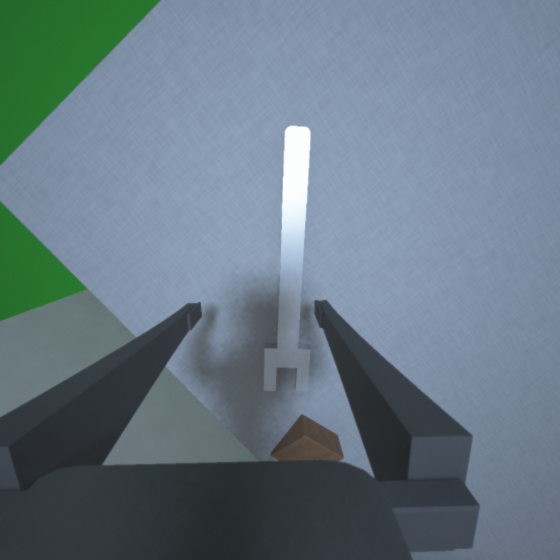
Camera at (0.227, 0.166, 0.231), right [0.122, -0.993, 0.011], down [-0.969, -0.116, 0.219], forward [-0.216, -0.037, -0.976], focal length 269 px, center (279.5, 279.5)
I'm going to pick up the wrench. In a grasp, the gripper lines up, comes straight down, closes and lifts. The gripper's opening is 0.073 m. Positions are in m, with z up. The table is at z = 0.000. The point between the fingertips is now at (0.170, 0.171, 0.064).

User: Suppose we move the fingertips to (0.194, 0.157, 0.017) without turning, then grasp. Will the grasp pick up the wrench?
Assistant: No.
